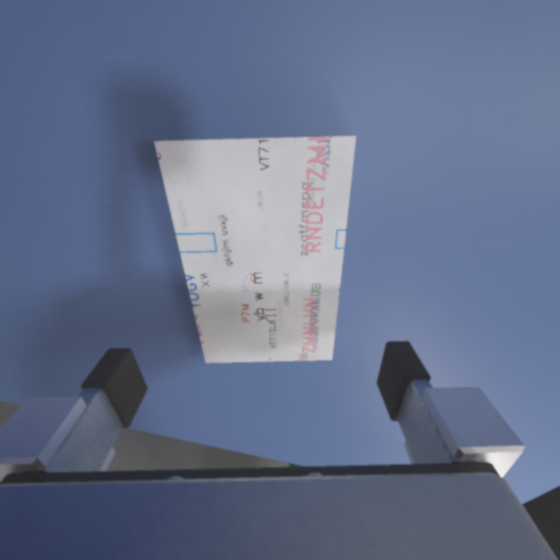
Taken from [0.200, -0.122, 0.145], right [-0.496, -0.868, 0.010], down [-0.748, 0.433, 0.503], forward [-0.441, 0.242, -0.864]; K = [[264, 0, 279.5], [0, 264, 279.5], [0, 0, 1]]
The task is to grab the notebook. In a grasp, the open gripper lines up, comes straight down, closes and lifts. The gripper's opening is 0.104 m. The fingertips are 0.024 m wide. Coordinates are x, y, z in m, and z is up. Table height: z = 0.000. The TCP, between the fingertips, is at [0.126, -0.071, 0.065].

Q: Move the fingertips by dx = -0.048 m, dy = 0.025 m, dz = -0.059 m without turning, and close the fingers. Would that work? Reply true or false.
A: true

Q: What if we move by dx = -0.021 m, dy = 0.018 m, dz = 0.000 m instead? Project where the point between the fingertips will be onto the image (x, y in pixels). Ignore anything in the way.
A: [251, 405]

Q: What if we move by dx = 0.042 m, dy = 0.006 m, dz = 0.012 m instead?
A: [175, 324]

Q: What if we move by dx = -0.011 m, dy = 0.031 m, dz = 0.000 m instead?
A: [218, 403]

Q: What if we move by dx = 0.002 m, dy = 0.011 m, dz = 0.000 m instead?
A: [236, 372]

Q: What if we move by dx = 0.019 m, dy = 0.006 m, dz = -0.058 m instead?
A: [240, 274]

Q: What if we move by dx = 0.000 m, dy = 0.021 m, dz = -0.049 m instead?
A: [235, 315]

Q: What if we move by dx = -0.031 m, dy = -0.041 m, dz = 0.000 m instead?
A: [374, 376]

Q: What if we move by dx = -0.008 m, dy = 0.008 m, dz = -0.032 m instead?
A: [258, 334]
